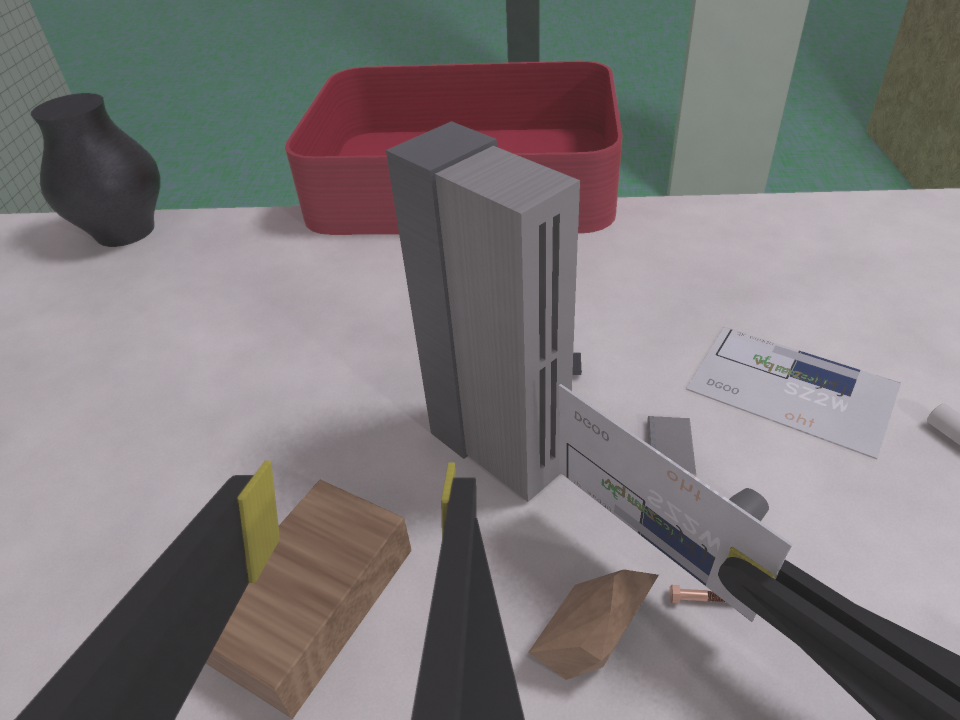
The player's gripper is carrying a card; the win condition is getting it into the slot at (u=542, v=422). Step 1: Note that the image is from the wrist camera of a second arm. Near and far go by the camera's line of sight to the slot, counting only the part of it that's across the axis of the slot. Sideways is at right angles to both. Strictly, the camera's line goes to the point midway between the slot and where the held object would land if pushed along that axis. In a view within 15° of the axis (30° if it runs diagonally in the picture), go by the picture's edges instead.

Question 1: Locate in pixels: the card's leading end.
(559, 431)
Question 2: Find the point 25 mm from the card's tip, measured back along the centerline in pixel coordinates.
(613, 470)
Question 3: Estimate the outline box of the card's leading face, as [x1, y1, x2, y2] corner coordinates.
[558, 386, 560, 470]
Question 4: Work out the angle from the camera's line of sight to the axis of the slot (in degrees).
63
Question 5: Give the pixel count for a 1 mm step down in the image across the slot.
2.6
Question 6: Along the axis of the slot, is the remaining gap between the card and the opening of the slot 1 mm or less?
No
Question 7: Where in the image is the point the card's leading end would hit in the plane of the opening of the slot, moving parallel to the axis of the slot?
(538, 416)
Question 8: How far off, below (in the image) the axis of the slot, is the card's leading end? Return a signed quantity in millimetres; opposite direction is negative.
-0.8
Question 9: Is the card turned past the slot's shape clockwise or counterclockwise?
counterclockwise
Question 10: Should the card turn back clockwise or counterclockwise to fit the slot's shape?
clockwise
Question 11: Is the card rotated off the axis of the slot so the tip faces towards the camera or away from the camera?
Towards
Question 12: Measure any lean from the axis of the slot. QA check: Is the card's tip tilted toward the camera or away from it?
The tip is tilted 2° toward the camera.
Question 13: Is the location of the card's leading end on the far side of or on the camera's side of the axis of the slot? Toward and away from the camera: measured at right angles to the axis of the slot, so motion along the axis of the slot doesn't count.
Camera's side
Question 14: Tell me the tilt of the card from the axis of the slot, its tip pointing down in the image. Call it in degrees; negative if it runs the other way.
-2
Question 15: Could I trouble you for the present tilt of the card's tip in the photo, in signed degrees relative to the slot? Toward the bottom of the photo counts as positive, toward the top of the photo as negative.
-2°
